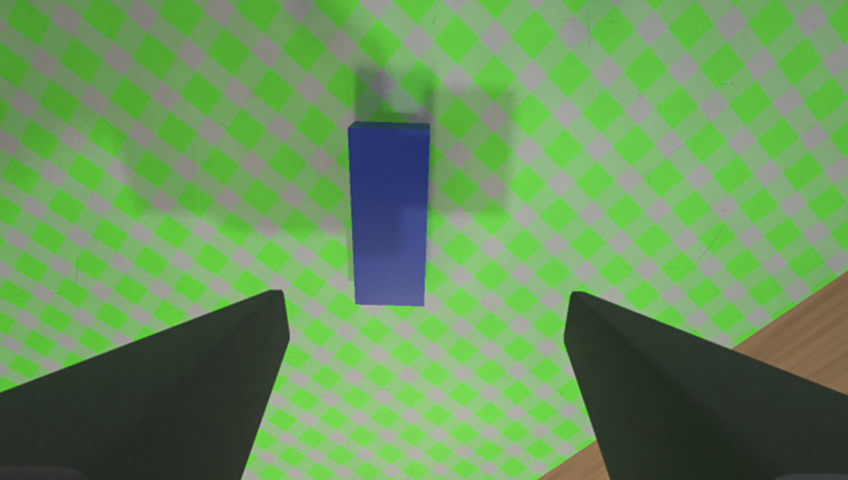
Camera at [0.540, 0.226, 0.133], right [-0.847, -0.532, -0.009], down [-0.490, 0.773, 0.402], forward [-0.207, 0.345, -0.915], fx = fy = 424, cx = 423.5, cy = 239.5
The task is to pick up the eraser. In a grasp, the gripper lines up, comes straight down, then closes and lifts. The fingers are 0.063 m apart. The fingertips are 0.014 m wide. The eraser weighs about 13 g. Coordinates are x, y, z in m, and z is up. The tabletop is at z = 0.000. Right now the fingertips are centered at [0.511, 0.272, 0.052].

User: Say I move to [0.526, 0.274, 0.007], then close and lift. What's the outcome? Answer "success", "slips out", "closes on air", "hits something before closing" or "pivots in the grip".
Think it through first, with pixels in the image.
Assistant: Open fingertips: [284, 217] and [481, 218]
Their height above the table: 0.007 m
Way in: clear.
The fingers overlap it by 0.006 m from their tips.
Width at the pads: 0.022 m
Once gripped, the pads press on it head-on.
Weight: about 13 g
Center of mass: [390, 217], 0.000 m horizontally from the middle of where it's gripped
The pads can hold that.
Answer: success

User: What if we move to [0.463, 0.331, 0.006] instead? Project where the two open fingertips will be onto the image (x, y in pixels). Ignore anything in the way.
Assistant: [369, 409] and [528, 410]

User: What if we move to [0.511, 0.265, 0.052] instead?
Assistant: [300, 291] and [587, 293]

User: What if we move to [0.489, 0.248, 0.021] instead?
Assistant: [425, 228] and [648, 229]

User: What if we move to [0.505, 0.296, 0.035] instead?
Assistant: [289, 350] and [509, 351]

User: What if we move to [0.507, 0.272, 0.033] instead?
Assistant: [322, 280] and [556, 281]

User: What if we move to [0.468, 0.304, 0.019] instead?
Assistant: [391, 381] and [573, 382]

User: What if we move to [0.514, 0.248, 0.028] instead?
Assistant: [344, 189] and [589, 190]

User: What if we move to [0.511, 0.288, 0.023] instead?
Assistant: [294, 296] and [503, 298]
